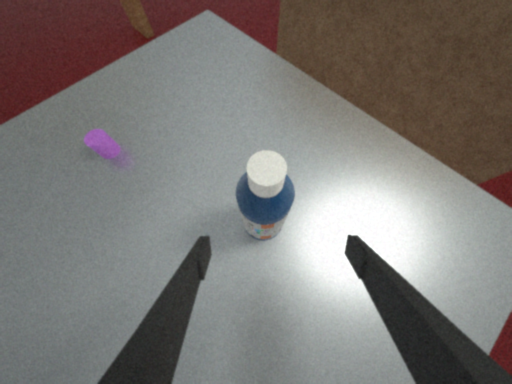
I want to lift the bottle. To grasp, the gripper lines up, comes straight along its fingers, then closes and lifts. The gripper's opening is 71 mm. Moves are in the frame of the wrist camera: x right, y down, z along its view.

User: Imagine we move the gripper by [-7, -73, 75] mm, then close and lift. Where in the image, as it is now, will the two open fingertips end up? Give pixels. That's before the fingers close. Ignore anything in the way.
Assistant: [221, 141] and [301, 140]

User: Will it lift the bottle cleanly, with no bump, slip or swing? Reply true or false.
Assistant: true

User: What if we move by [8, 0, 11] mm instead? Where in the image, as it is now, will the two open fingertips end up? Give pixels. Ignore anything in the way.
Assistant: [229, 240] and [351, 238]

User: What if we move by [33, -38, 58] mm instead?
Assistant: [267, 179] and [356, 178]
